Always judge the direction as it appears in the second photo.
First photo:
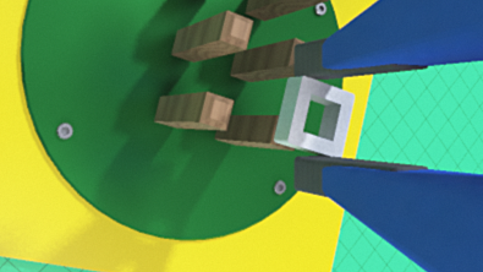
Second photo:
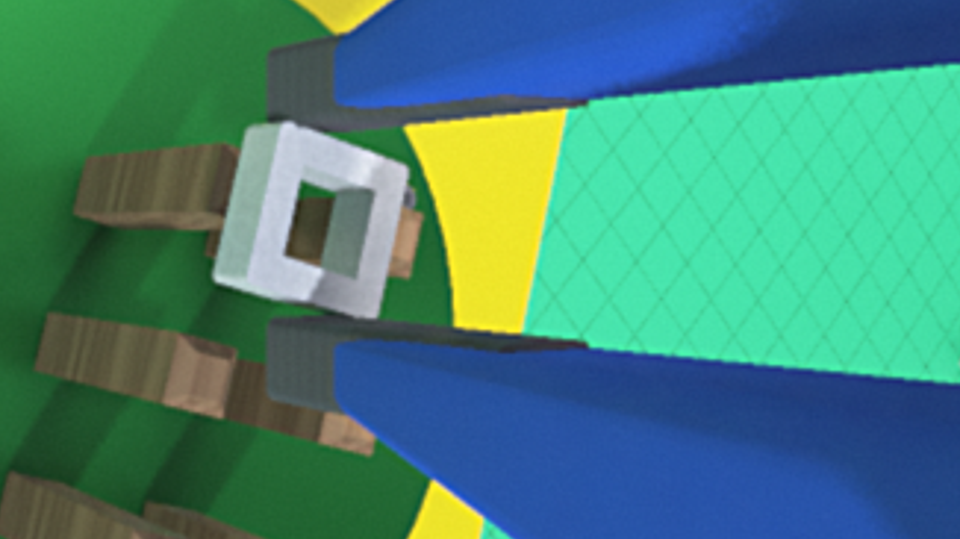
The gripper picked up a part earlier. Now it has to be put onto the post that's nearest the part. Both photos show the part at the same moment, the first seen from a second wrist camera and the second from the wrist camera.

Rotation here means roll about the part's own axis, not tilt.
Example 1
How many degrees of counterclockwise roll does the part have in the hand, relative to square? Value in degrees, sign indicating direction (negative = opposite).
-15

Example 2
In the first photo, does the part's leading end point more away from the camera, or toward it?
Away

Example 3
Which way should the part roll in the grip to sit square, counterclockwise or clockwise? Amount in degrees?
Counterclockwise, 15°
